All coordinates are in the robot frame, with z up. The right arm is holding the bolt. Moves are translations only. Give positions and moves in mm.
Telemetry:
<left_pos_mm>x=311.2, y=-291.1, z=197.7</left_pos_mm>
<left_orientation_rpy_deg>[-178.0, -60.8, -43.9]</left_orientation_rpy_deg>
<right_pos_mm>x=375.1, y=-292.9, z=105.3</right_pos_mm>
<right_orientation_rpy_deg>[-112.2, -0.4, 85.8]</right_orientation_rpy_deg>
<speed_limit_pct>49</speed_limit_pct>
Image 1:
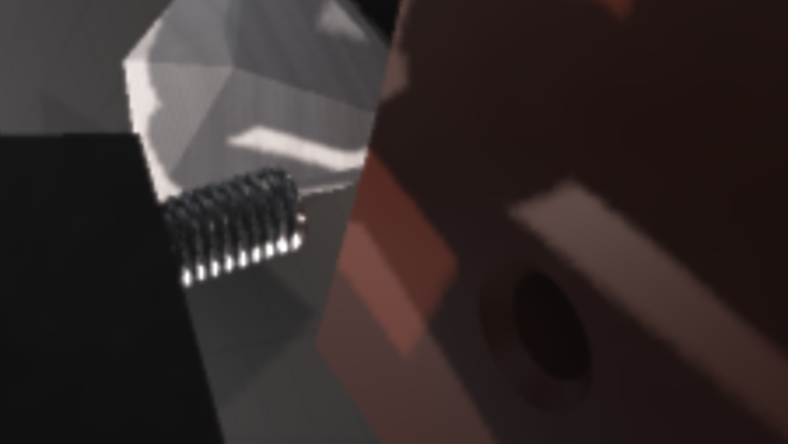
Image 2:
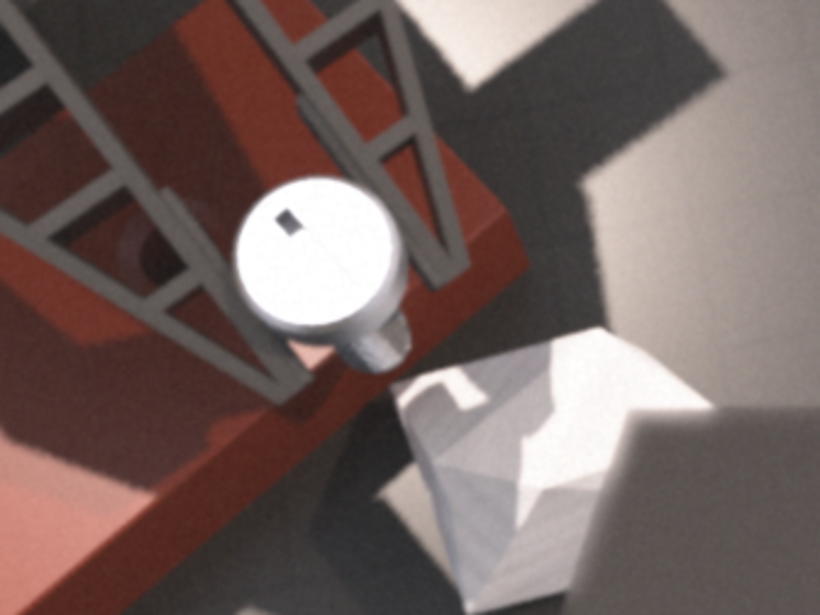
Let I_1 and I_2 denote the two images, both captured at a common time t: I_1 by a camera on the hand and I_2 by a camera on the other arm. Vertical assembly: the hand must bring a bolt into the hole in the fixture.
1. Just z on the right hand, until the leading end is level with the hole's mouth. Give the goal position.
x=375.1, y=-292.9, z=101.1
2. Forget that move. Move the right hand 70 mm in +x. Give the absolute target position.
x=445.1, y=-292.9, z=105.3
